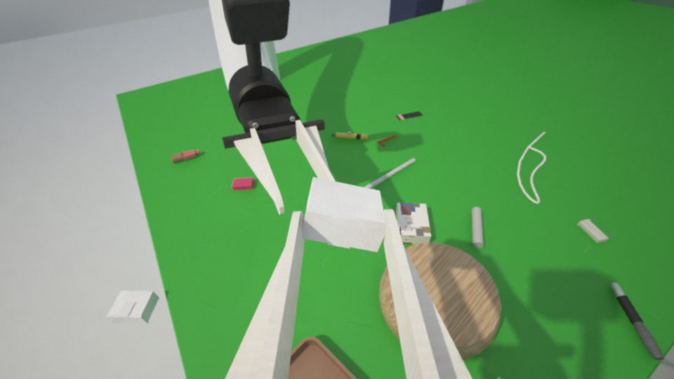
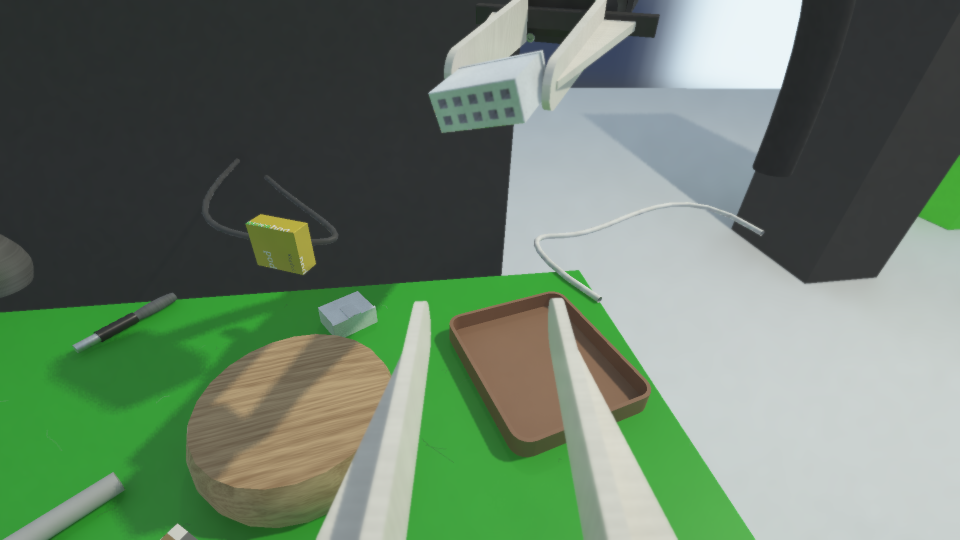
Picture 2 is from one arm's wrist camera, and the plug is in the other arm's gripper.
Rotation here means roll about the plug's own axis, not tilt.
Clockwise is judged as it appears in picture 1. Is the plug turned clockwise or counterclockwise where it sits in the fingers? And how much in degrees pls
Clockwise, 15 degrees
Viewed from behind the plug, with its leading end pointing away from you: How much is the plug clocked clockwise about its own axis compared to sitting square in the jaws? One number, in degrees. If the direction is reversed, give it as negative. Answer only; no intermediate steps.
+15
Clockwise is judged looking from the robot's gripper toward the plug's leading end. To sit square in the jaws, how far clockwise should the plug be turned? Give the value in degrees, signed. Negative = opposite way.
-15
